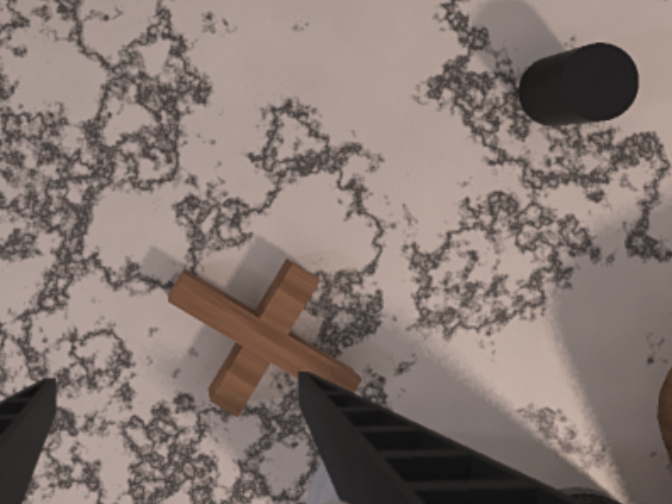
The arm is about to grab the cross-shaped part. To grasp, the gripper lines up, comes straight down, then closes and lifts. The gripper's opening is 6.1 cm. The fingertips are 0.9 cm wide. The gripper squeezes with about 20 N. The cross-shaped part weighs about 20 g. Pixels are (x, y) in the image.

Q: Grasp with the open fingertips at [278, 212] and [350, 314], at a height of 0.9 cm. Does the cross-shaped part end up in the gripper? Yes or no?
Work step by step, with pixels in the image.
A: Way in: clear.
The fingers overlap it by 0.4 cm from their tips.
They meet a corner or a slope.
That's too steep for friction to hold.
Answer: No
